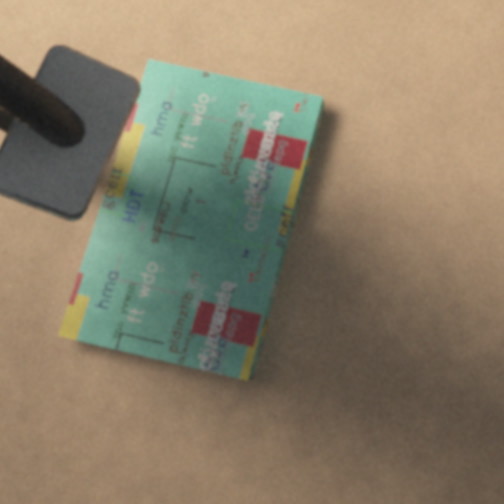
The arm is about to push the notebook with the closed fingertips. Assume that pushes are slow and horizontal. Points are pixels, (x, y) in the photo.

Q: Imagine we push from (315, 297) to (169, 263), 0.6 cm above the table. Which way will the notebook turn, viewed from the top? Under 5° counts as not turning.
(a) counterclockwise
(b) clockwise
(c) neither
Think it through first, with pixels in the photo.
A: In the photo, it goes mostly left.
The center of mass is at (198, 214).
The push's line passes below the center of mass.
Pushing left, below the center of mass, turns it clockwise.
Answer: b
